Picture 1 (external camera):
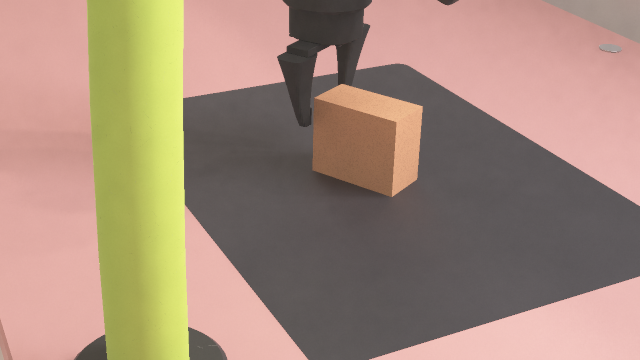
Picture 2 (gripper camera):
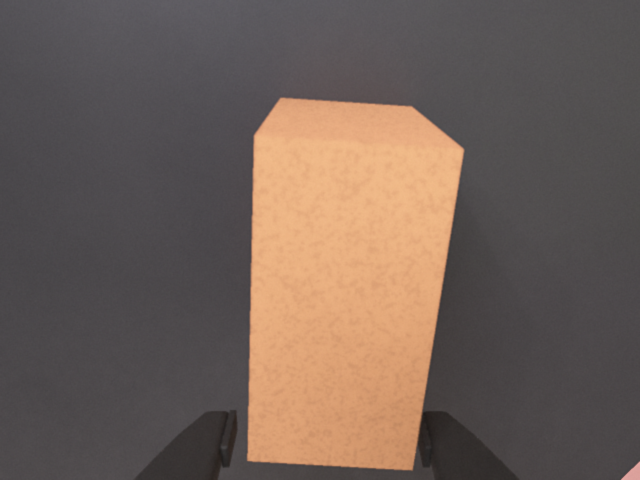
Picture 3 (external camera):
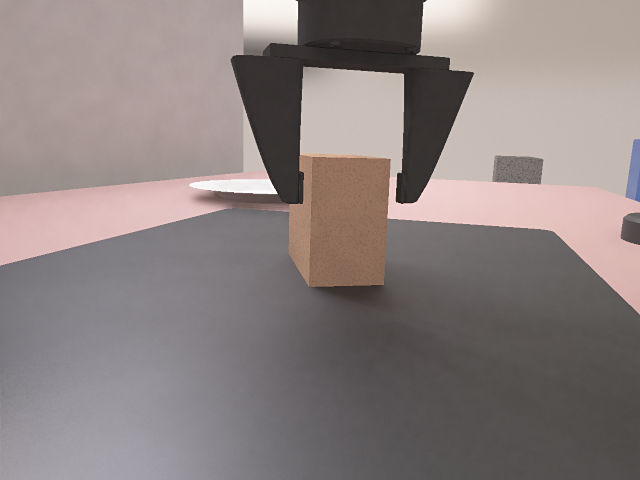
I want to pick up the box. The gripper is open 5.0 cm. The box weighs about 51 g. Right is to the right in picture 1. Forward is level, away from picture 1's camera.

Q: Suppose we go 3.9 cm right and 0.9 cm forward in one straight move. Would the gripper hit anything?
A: Yes.
